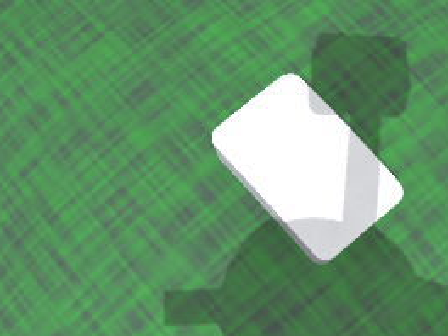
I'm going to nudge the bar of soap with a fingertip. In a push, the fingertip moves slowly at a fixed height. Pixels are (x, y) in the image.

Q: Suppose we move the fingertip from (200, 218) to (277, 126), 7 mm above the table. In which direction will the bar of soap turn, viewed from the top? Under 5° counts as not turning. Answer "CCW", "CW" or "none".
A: CW
